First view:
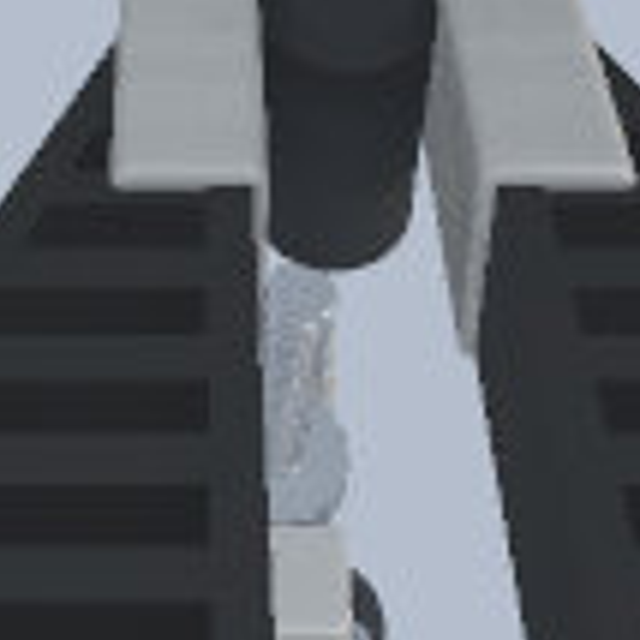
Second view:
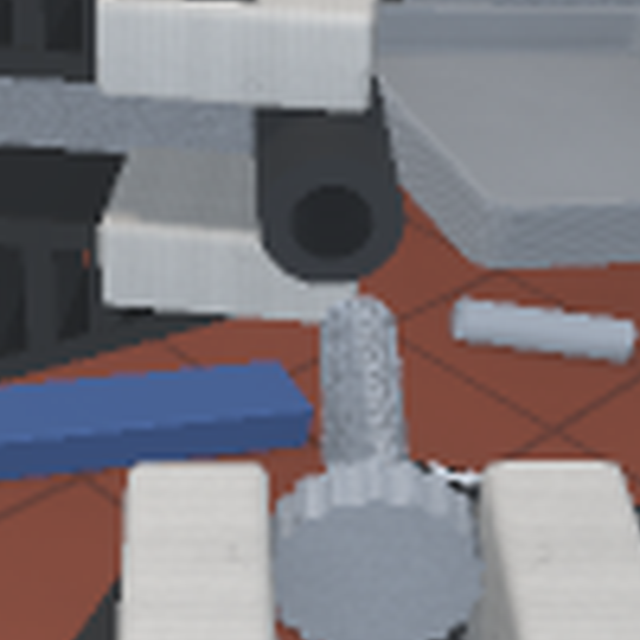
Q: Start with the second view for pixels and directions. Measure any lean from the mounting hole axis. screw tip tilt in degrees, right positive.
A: 2
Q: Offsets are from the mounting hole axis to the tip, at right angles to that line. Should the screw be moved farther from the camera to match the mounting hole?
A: No
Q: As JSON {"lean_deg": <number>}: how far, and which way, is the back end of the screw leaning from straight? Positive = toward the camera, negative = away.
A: {"lean_deg": -4}
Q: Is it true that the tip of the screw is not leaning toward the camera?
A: No
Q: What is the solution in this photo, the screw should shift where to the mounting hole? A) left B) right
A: A
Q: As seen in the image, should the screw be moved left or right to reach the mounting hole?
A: Left
